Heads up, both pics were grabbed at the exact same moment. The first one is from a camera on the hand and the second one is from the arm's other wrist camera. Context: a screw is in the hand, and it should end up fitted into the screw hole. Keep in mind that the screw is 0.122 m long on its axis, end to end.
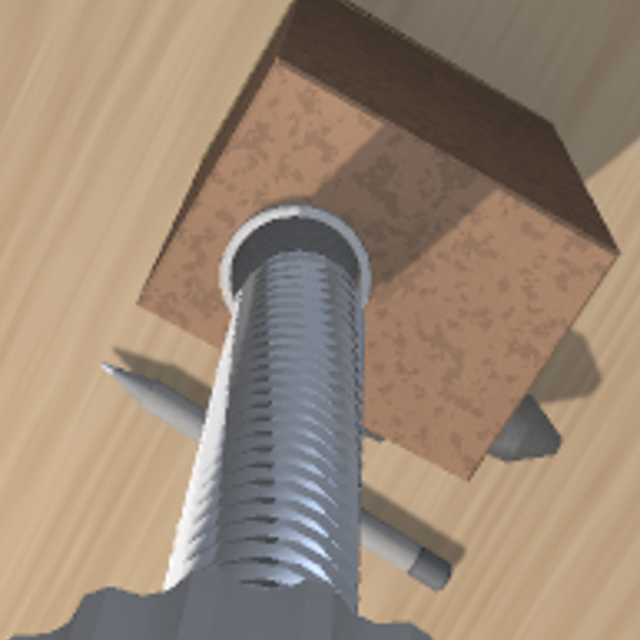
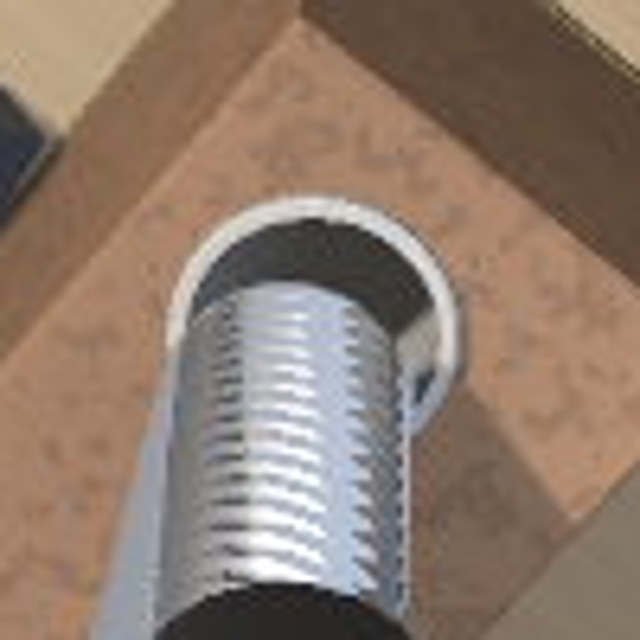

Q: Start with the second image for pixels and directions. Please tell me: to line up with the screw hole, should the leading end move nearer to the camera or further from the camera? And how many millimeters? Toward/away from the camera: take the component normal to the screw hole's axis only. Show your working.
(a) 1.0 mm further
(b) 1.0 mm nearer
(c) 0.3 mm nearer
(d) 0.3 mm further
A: The second image: leading end at (287, 393), screw hole at (313, 339)
The first image: leading end at (300, 309), screw hole at (295, 279)
Let g be the gap along the axis, d the offset away from the second image's camera, and s the offset to the right in the second image
s ≈ -1.6 mm
In the second image it looks 4.4 mm out along the axis: 0.36 g + 0.93 d + 0.01 s = 4.4
In the first image it looks 4.5 mm out along the axis: 0.34 g - 0.22 d - 0.91 s = 4.5
Solving: g = 9.6 mm, d = 1.0 mm
So: b
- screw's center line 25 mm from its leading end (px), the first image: (291, 380)
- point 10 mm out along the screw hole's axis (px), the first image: (292, 301)
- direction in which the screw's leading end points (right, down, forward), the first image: [0.00, -0.28, 0.96]
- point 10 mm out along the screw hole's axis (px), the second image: (309, 384)
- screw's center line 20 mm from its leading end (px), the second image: (271, 498)
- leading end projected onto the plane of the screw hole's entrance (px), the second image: (292, 350)
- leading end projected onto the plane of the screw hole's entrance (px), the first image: (303, 288)
